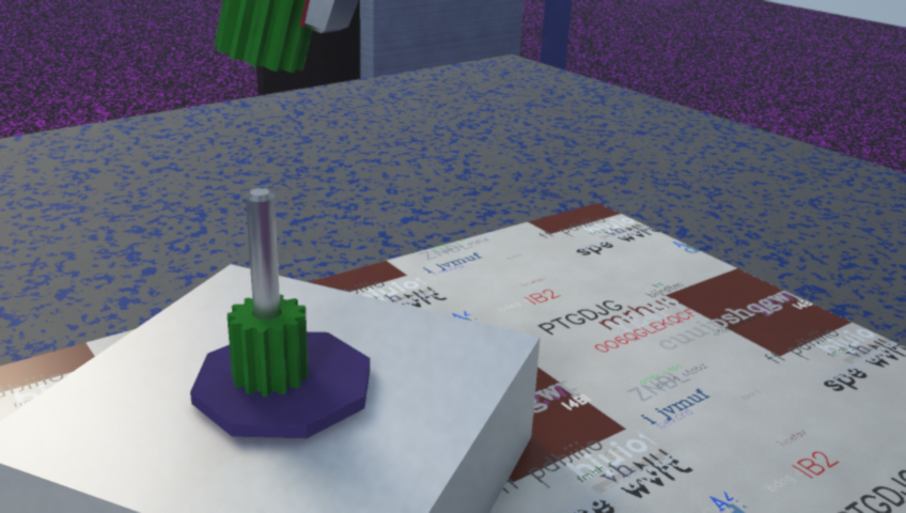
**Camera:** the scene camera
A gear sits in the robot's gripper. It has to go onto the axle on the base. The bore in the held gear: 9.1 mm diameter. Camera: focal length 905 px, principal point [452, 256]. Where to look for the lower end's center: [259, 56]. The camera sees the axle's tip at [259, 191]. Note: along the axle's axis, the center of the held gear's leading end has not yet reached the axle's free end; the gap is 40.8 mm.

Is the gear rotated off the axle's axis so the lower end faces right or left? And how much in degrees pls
left, 15.2 deg
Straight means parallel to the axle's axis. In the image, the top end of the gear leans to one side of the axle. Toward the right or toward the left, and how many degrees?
Toward the right, 15.2°
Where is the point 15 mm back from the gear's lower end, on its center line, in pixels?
[271, 3]
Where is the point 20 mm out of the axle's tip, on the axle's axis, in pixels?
[255, 127]
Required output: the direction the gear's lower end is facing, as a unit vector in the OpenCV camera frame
[-0.29, 0.88, 0.38]
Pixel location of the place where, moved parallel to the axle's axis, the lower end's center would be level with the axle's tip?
[267, 193]
